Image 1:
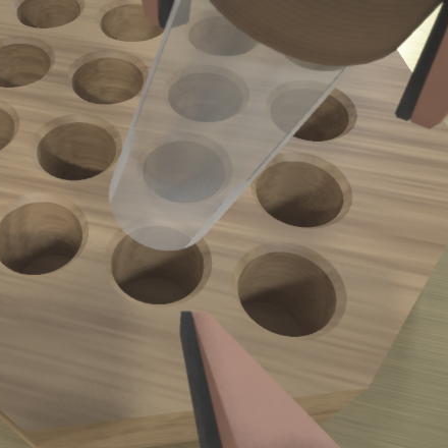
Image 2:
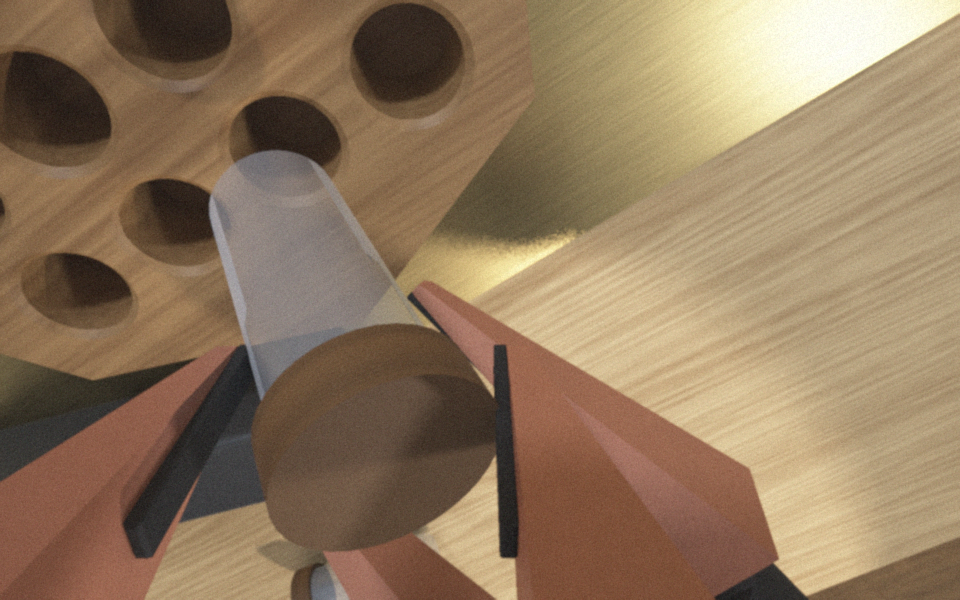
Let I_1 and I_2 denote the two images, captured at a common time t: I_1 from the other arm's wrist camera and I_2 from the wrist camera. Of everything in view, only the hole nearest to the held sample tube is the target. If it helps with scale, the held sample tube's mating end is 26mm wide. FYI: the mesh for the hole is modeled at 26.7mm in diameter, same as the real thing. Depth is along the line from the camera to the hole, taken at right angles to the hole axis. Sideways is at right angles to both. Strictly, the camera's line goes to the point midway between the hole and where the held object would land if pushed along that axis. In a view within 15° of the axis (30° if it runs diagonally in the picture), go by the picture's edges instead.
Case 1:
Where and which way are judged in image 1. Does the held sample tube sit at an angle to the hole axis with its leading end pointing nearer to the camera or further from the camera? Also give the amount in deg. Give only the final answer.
further, 11°
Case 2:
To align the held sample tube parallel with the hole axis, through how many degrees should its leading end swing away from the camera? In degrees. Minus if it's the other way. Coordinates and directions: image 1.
-11
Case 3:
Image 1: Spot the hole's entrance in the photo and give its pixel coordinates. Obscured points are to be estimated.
x=157, y=259
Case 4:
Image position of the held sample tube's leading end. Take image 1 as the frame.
x=161, y=201
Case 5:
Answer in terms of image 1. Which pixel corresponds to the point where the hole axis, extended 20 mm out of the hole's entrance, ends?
x=160, y=216
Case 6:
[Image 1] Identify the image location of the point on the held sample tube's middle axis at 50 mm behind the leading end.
x=254, y=44
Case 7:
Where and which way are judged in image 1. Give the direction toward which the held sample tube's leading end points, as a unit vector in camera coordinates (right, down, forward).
[-0.20, 0.32, 0.93]
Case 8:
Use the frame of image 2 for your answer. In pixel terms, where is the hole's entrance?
x=285, y=152
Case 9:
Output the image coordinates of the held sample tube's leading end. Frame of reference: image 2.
x=275, y=207
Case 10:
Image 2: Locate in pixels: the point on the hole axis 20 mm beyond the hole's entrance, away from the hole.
x=277, y=193
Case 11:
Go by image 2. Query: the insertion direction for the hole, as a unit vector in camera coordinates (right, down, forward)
[-0.16, -0.63, 0.76]
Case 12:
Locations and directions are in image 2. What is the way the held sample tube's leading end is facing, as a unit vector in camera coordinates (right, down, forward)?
[-0.44, -0.56, 0.70]
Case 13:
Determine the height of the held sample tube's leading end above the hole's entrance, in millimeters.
25.6 mm
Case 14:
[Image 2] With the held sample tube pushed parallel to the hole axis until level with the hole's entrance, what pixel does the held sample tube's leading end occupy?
x=285, y=152
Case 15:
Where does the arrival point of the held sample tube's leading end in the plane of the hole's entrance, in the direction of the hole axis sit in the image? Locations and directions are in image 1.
x=157, y=259
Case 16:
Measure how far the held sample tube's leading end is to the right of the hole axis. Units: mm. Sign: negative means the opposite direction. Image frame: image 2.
0.0
